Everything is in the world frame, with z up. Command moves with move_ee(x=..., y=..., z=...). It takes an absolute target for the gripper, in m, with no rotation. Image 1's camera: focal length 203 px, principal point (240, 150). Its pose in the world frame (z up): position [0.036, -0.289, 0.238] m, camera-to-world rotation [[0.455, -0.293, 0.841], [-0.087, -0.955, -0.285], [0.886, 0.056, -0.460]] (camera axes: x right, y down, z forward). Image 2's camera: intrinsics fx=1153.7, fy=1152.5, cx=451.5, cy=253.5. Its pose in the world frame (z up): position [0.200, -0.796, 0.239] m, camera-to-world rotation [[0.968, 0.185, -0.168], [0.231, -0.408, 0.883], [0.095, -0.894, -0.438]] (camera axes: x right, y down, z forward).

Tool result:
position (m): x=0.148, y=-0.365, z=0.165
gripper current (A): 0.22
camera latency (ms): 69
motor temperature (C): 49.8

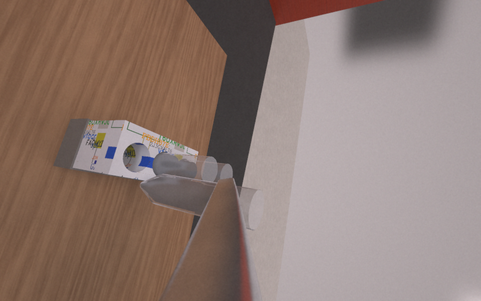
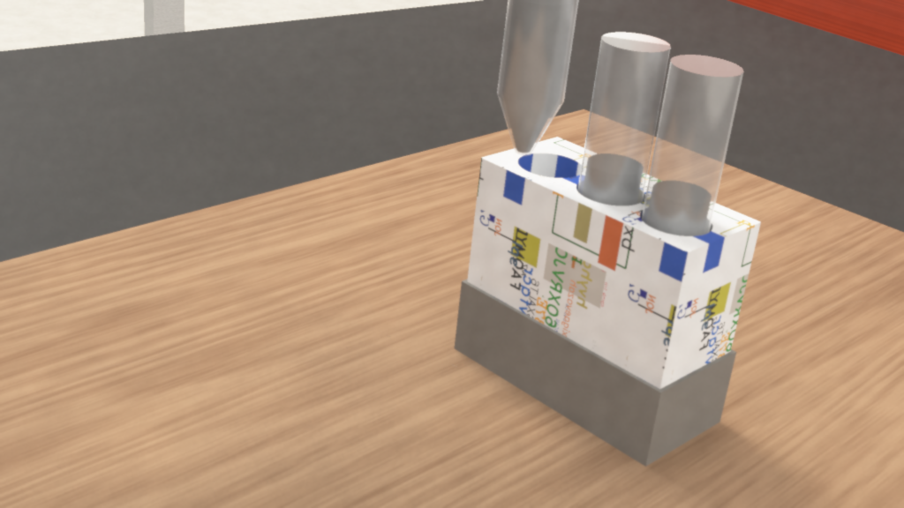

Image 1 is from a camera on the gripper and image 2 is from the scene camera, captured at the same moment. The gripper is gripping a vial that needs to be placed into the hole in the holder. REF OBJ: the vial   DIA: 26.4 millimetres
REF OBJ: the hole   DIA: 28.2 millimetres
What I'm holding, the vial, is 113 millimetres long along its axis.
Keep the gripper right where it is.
move_ee(x=0.148, y=-0.365, z=0.165)
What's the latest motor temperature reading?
49.8 C
